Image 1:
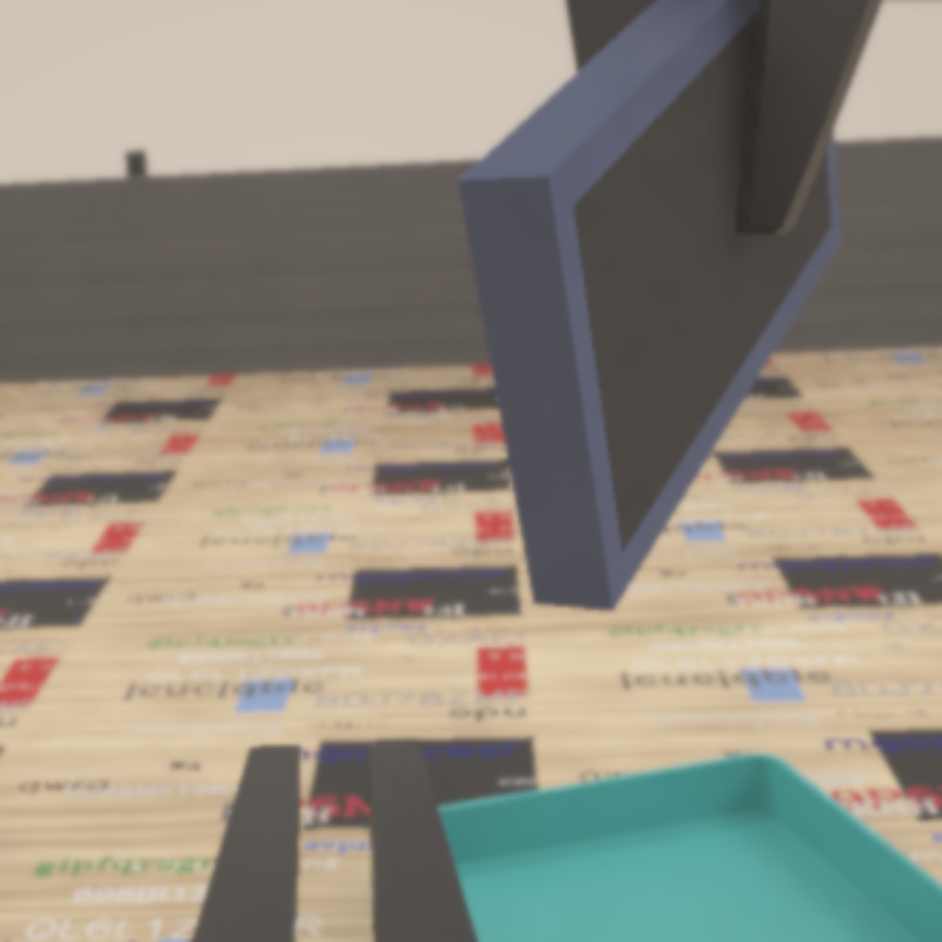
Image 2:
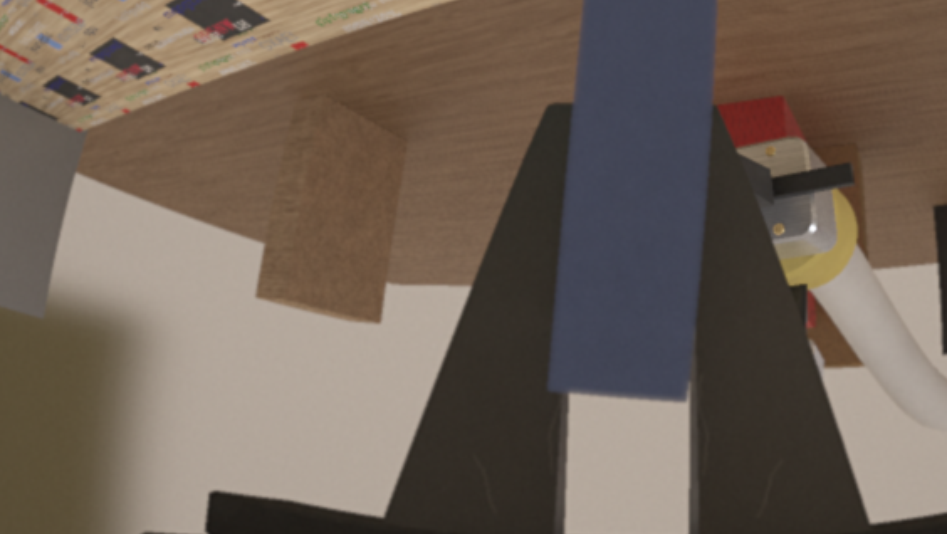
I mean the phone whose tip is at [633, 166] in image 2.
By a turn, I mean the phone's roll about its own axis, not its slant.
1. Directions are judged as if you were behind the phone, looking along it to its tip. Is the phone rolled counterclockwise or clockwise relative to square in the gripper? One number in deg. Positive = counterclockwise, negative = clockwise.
-4.5

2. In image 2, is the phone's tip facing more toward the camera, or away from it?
away

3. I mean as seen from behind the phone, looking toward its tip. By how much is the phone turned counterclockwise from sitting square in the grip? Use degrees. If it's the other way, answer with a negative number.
-4.5

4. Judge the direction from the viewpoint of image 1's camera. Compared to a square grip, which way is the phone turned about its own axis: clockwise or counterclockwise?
counterclockwise
